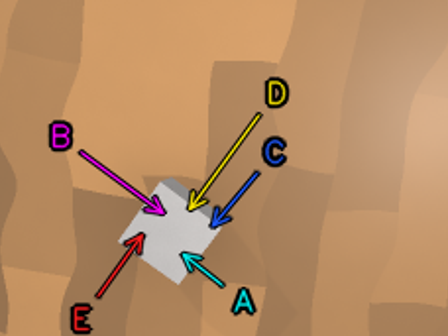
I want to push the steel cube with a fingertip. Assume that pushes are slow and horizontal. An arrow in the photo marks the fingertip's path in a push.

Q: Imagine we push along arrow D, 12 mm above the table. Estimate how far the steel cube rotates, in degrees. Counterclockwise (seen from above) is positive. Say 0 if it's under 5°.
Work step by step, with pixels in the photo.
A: The push goes from (259, 115) to (190, 208).
In the photo, it goes mostly down.
The center of mass is at (174, 228).
The push's line passes through the center of mass.
Pushing down, through the center of mass, slides it with almost no turn.
Answer: 0
